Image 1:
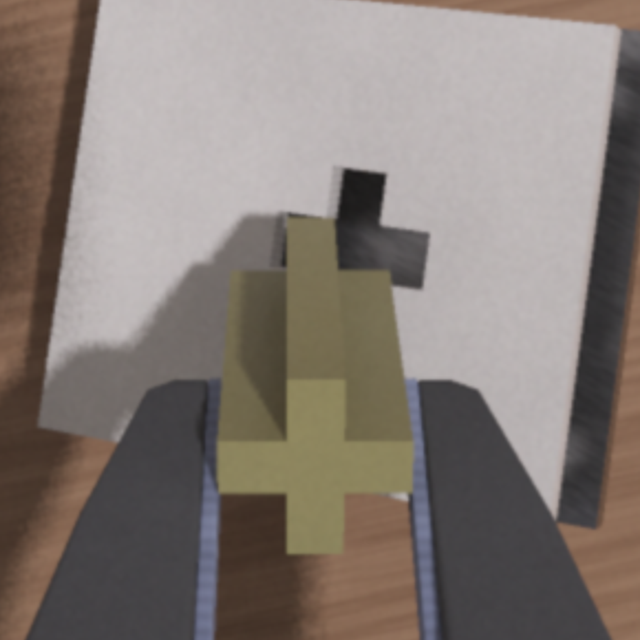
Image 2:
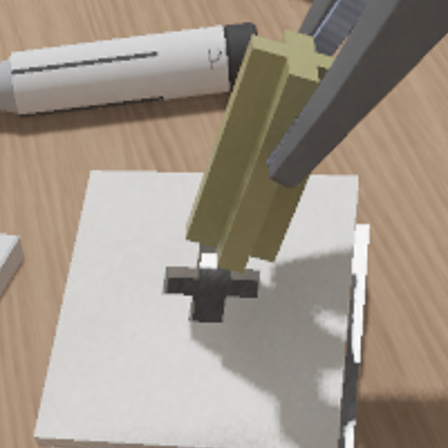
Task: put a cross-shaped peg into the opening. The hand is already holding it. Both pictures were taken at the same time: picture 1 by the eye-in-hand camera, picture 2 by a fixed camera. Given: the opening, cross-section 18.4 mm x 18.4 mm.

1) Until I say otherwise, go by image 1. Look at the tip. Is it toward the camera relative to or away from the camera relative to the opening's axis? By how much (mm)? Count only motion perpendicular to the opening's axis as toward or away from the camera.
0.2 mm away
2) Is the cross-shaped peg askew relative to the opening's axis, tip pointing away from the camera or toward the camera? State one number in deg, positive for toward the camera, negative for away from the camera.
-21
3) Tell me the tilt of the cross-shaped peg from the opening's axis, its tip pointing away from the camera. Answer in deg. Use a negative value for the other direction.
21
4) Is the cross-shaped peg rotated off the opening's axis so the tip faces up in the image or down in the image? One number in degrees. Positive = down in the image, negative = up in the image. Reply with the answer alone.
-22
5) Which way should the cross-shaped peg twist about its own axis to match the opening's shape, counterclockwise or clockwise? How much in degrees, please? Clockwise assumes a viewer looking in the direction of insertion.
4° clockwise
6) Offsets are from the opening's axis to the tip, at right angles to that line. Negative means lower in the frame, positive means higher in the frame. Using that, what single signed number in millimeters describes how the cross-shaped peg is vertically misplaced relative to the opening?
-4.7 mm
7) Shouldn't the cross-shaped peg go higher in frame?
Yes
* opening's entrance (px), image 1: (348,250)
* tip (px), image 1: (310,291)
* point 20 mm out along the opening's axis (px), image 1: (287,245)
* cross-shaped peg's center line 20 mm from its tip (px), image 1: (312,374)
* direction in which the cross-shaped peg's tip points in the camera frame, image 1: [0.00, -0.30, 0.95]
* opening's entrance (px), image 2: (211,281)
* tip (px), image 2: (229,244)
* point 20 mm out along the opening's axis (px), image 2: (199,217)
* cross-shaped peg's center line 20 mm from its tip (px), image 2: (265,150)
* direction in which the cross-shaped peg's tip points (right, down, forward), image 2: [-0.26, 0.74, 0.62]
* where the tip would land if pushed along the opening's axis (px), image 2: (235,281)
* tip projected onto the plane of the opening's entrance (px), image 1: (345,291)
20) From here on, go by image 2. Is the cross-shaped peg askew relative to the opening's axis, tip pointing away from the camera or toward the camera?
toward
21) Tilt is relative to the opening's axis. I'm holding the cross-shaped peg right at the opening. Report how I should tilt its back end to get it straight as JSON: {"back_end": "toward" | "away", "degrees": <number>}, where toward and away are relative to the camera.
{"back_end": "toward", "degrees": 18}
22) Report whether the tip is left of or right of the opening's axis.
right
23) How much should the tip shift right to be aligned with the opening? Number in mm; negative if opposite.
-4.6
